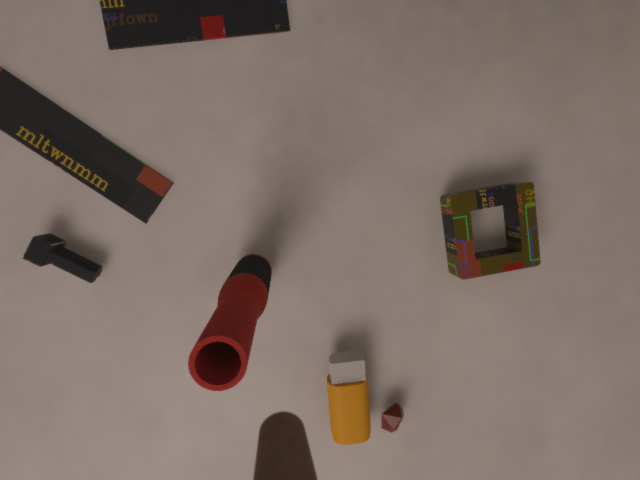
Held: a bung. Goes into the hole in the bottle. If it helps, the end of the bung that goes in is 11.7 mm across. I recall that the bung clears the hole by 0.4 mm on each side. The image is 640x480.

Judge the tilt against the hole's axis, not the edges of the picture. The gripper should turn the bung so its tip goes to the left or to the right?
So the tip goes to the right.
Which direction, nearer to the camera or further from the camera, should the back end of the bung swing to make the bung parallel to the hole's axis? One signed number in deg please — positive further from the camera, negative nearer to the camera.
1
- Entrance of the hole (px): [217, 363]
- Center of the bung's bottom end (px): [282, 433]
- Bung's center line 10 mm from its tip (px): [284, 466]
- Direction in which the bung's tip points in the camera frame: [-0.13, -0.12, 0.98]
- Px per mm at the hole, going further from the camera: 3.5
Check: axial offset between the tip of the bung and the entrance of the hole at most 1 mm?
No
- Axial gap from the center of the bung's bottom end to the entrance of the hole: 28.1 mm
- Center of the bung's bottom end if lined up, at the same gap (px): [194, 424]
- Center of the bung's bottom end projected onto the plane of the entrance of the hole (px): [282, 371]
